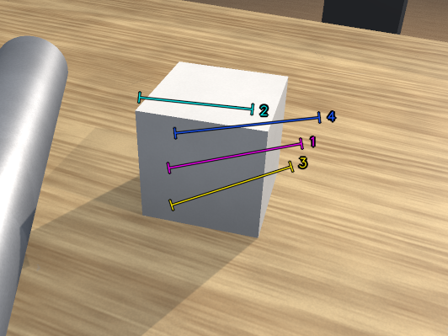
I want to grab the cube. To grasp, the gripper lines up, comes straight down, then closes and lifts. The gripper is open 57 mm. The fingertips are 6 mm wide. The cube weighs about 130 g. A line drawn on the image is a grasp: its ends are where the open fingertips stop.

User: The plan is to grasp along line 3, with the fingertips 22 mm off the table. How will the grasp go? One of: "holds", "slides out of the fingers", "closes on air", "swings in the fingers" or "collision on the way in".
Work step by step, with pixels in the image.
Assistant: Open fingertips: (171, 205) and (291, 166)
Way in: clear.
The fingers overlap it by 30 mm from their tips.
They meet a corner or a slope.
That's too steep for friction to hold.
Answer: slides out of the fingers
